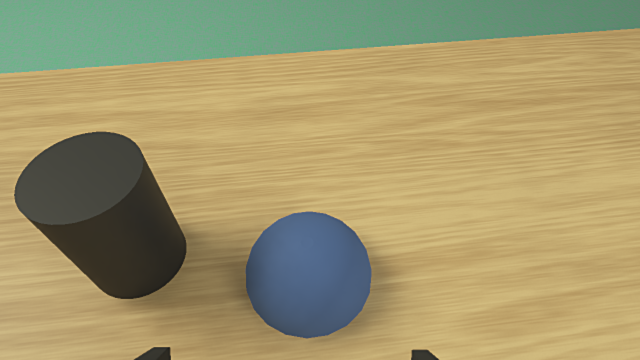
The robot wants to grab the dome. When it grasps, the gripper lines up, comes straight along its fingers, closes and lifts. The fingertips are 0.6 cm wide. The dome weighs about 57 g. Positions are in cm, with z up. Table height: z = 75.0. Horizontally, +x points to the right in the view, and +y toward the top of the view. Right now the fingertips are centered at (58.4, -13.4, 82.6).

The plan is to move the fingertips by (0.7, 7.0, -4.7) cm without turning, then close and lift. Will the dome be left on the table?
Yes.
